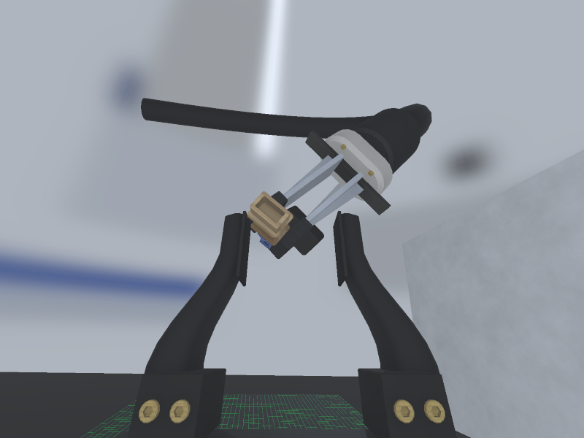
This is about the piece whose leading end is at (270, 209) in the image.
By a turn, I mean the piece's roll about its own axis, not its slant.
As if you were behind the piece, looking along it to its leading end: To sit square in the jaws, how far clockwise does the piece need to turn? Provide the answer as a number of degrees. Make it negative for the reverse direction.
-7
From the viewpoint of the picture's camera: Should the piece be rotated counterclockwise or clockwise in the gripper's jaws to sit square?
clockwise
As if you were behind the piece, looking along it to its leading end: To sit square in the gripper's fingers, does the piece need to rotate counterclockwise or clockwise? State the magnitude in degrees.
7 deg counterclockwise
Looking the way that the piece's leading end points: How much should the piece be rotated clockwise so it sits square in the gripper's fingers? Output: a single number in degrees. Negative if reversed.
-7
